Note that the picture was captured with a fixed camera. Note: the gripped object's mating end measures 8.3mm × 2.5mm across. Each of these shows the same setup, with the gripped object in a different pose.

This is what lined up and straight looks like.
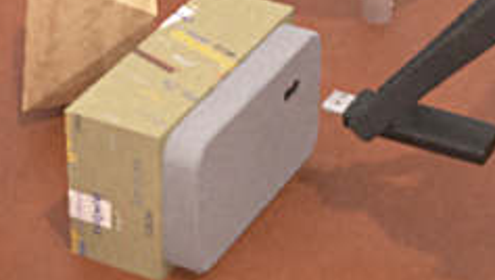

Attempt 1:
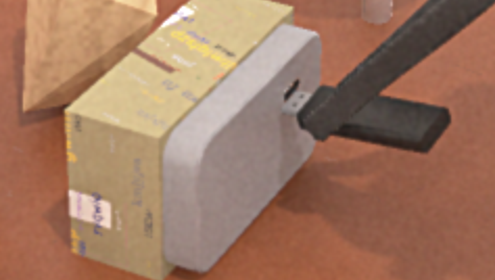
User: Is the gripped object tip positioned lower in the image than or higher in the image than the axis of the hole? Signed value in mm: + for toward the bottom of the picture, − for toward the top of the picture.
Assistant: +3.2
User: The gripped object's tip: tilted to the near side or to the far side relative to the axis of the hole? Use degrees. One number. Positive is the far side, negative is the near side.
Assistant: +15
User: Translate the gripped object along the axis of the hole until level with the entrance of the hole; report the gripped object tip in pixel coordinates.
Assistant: (284, 101)

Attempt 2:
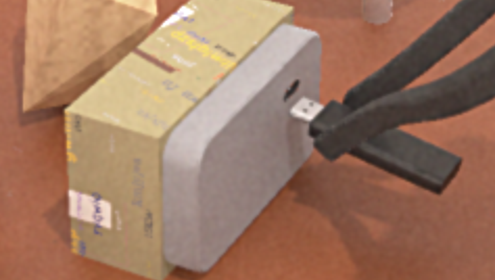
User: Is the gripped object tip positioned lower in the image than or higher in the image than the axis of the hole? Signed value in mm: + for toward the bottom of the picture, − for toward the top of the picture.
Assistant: +3.7
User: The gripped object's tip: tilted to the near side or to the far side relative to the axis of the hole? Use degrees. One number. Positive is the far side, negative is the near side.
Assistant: -5
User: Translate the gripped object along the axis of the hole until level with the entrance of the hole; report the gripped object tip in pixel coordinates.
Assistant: (291, 104)

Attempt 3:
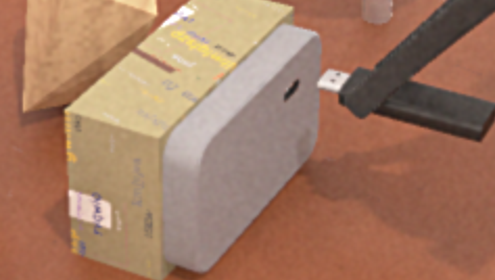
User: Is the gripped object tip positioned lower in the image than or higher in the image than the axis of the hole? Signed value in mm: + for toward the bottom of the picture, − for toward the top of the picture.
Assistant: -5.0
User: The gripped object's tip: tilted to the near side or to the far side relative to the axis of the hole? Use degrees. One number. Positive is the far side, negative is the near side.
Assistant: -3
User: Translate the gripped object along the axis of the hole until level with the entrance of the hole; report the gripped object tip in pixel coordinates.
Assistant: (294, 70)

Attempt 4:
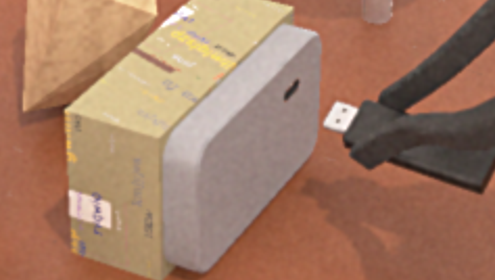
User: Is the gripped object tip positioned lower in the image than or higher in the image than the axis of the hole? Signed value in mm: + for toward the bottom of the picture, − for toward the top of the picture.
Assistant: +3.4
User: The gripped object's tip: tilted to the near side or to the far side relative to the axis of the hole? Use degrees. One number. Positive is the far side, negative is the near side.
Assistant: +1
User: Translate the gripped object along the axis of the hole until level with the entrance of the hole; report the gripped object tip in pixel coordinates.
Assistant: (283, 101)

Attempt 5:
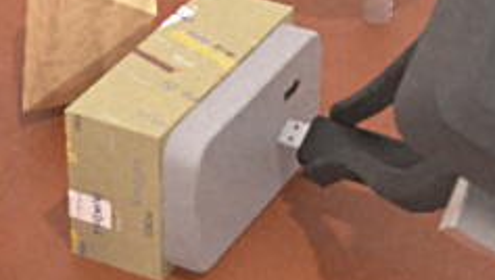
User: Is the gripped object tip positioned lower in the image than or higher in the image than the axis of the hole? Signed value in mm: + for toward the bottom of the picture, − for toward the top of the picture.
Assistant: +11.1
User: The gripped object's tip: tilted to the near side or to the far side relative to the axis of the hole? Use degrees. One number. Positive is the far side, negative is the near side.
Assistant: +1
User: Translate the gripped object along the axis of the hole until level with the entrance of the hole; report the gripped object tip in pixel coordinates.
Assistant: (282, 131)
